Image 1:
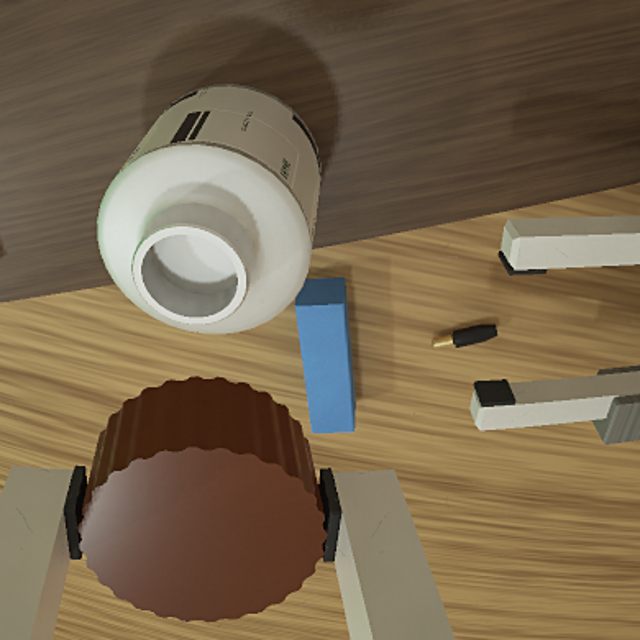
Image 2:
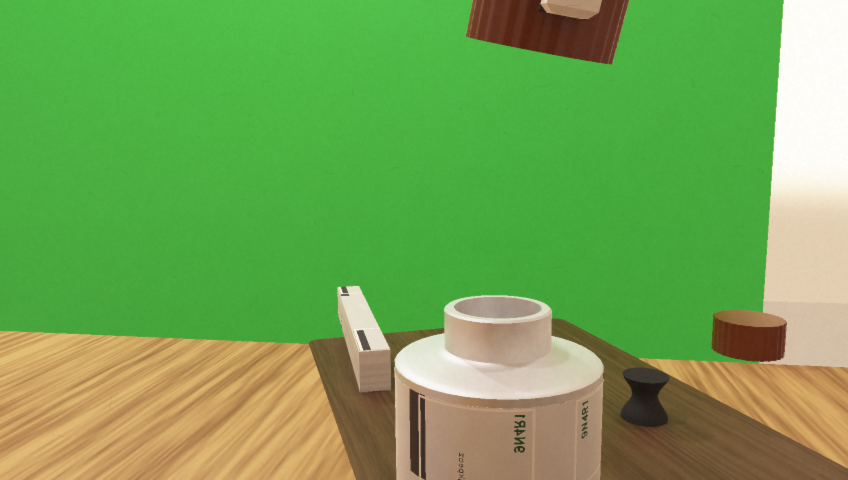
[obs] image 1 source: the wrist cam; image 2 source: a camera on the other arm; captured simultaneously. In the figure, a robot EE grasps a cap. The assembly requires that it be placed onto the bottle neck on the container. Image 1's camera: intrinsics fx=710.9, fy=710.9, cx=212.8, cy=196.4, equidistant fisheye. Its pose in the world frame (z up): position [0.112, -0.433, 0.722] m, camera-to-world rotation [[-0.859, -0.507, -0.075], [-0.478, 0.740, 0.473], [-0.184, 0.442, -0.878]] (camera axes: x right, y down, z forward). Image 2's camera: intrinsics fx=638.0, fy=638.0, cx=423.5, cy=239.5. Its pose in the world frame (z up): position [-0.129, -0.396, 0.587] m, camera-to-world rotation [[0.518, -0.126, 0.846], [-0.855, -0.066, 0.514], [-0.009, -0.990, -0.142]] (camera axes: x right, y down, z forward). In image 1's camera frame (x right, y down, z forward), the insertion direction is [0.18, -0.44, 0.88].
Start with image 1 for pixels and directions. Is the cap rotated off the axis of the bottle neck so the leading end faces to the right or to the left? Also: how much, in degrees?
Left, 8°
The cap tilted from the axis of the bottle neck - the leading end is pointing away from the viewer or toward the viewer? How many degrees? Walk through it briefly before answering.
Leading end at [202, 468]
20 mm back along its center line: [202, 528]
If it were straight, that would be at [183, 538]
The difference has a component of 13.2 px toward the viewer
At about 2.83 px/mm, that's 13.2 / 2.83 = 4.7 mm
Its rear end leans asin(4.7 / 20) = 14° that way, so its leading end points away from the viewer
Final answer: Away, 14°
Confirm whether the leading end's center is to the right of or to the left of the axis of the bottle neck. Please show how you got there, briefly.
Leading end at [202, 468], bottle neck at [188, 277]
Gap along the axis ≈ 91.1 mm
Pushed straight on, it lands at [258, 256]
Its miss has a component of 59.5 px to the right
Scale that way ≈ 3.04 px/mm
Offset = 59.5 / 3.04 = 19.6 mm
Final answer: Right
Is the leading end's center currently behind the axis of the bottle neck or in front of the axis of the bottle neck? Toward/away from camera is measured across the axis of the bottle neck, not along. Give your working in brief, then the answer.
Image 1: leading end at [202, 468], bottle neck at [188, 277]
Image 2: leading end at [538, 50], bottle neck at [497, 306]
Let g be the gap along the axis, d the offset away from image 1's camera, and s the offset to the right in image 1
s ≈ 19.6 mm
In image 1 it looks 38.3 mm out along the axis: 0.58 g + 0.81 d - 0.06 s = 38.3
In image 2 it looks 82.9 mm out along the axis: 0.97 g + 0.04 d - 0.24 s = 82.9
Solving: g = 91.0 mm, d = -16.4 mm
Final answer: In front
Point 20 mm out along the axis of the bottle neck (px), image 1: [175, 311]
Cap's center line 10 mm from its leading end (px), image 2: [545, 18]
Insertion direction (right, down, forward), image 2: [0.01, 0.99, 0.14]
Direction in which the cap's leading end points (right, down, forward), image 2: [-0.17, 0.93, 0.33]
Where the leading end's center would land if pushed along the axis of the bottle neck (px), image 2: [533, 323]
